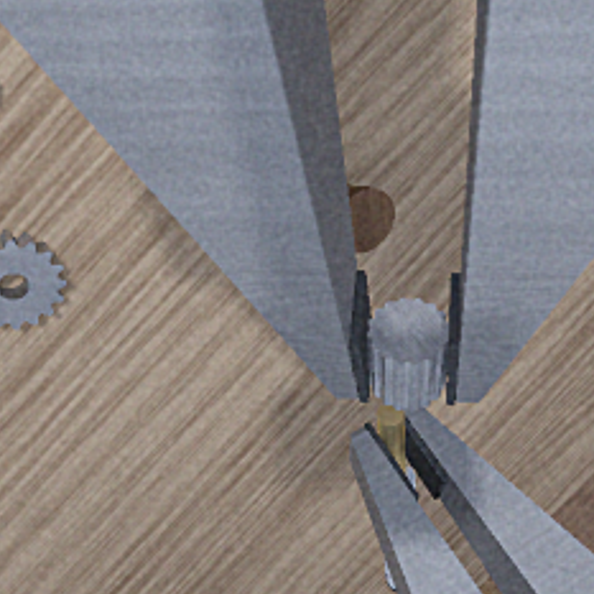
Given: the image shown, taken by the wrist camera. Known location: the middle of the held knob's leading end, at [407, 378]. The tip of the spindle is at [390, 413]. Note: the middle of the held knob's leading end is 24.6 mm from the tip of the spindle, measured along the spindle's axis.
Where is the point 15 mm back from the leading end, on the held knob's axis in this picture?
[408, 334]

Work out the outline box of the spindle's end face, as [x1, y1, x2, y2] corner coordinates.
[376, 402, 404, 425]

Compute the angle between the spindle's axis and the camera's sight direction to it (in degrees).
33°

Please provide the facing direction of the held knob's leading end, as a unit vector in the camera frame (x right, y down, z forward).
[0.01, 0.55, 0.83]

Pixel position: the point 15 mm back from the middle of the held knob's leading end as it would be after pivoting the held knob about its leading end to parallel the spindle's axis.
[405, 333]

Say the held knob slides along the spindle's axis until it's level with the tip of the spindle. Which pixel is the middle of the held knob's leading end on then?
[409, 438]

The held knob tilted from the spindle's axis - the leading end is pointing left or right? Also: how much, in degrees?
Left, 2°

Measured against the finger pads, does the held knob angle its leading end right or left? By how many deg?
Left, 2°

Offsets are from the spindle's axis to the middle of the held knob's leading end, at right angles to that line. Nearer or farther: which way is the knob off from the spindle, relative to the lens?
Nearer

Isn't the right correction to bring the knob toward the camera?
No
